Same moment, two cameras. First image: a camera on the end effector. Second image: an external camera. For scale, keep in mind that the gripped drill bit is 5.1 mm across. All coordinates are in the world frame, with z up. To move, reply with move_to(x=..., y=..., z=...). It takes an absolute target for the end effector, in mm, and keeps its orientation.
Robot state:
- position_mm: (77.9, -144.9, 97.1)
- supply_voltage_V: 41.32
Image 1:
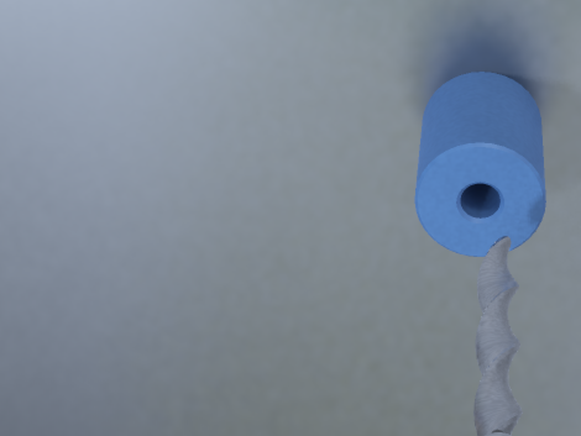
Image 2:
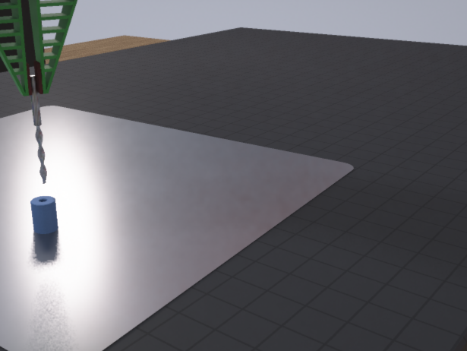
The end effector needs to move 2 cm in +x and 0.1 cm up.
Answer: move_to(x=97.9, y=-144.9, z=98.1)
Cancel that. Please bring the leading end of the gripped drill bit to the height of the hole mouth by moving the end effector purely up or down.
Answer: move_to(x=77.9, y=-144.9, z=84.6)
